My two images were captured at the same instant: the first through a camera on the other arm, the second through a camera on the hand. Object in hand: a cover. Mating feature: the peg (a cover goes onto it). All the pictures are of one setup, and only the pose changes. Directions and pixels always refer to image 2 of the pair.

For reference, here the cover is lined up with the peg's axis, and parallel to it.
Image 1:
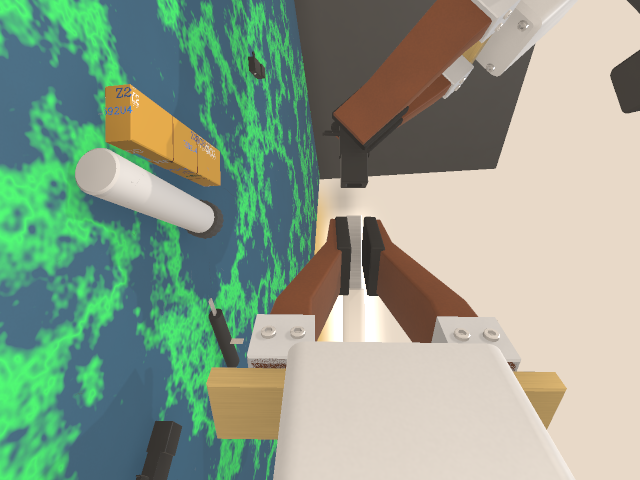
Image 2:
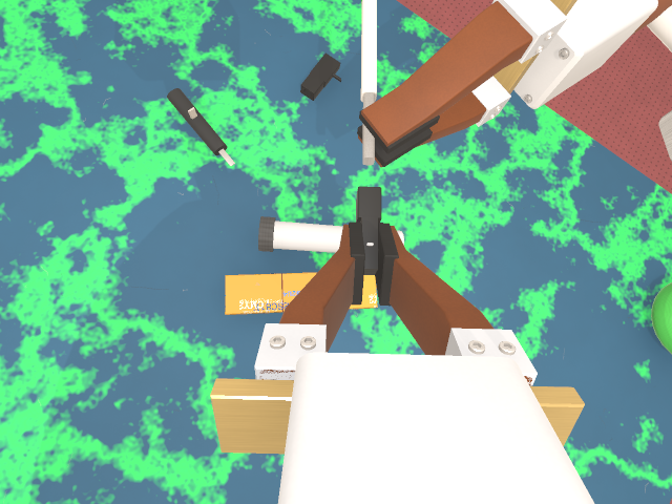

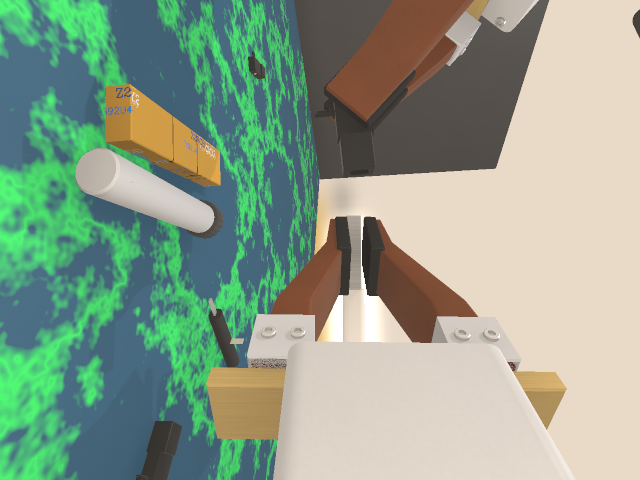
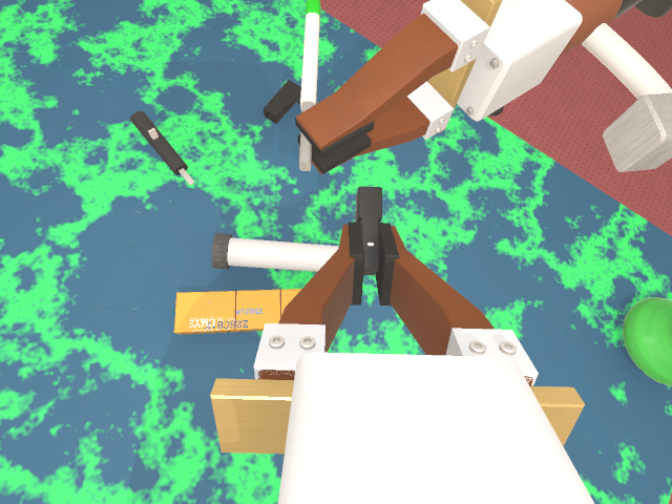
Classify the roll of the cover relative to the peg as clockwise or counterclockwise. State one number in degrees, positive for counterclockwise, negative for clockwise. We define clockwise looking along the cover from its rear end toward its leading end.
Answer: -2

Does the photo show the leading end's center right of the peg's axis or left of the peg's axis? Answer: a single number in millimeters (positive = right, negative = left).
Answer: 30.9

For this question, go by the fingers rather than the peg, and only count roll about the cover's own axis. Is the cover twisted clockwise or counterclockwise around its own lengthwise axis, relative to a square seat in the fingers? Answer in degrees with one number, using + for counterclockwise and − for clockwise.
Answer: -2

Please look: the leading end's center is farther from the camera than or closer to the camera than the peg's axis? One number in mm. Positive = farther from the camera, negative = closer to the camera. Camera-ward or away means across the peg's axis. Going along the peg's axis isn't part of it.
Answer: 0.9

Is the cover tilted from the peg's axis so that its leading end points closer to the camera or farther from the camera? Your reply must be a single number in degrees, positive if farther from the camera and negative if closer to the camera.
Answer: -6
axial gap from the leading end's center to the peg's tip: 12.9 mm
